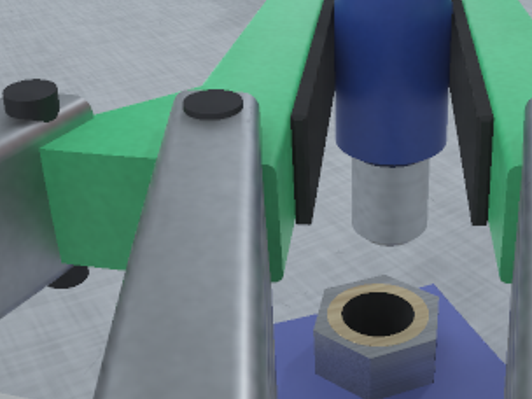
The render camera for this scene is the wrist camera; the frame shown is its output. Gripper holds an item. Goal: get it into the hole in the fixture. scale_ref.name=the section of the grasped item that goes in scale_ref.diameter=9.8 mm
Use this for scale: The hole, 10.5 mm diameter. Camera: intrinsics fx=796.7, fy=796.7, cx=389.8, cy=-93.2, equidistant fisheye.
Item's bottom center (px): (389, 232)
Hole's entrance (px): (378, 313)
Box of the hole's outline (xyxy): [341, 292, 414, 337]
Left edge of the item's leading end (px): (363, 231)
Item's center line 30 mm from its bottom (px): (393, 16)
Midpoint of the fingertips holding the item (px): (392, 39)
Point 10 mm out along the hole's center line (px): (378, 260)
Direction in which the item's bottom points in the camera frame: [-0.01, 0.98, 0.18]
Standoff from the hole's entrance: 17.3 mm
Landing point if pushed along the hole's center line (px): (387, 329)
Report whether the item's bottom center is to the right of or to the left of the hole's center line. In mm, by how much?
Right, 1.4 mm
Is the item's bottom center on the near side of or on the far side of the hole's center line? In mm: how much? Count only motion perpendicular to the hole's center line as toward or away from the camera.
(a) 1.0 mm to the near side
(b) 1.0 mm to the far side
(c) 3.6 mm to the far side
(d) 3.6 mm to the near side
d
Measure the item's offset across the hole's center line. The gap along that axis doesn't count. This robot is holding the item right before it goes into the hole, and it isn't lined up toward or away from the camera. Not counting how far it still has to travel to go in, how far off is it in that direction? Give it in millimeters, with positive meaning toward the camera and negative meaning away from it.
+3.6 mm
